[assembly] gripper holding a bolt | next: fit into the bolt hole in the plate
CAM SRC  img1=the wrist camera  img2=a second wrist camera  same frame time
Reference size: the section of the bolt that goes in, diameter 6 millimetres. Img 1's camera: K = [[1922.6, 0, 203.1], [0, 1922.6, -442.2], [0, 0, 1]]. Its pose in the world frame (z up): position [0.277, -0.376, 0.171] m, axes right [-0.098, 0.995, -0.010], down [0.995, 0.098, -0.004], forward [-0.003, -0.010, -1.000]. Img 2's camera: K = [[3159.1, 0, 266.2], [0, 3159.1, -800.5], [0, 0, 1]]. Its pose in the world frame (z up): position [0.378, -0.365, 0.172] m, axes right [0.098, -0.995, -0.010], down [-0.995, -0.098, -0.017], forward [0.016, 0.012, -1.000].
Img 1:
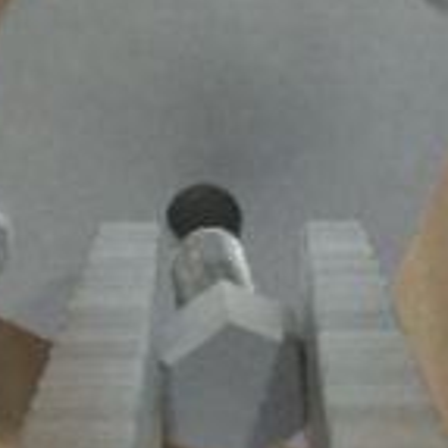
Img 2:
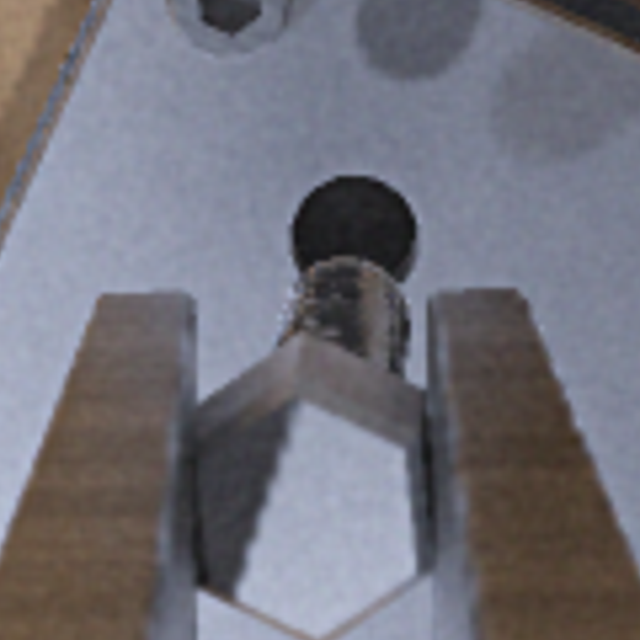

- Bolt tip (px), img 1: (209, 266)
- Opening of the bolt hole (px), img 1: (204, 222)
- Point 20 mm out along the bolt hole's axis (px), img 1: (201, 319)
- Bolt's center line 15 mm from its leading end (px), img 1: (226, 345)
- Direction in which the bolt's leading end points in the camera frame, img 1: [-0.08, 0.01, 1.00]
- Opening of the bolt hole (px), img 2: (354, 240)
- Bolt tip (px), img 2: (347, 318)
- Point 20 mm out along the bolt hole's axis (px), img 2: (362, 385)
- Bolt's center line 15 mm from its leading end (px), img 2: (321, 441)
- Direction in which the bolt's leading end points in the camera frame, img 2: [0.10, 0.01, 1.00]
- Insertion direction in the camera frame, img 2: [0.01, 0.02, 1.00]
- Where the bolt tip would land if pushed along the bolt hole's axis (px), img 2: (344, 247)
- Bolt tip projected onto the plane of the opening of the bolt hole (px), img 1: (210, 218)
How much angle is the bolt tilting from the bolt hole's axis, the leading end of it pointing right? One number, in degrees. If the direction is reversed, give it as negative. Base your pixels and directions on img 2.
+5
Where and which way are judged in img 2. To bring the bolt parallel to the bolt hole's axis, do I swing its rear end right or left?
Right
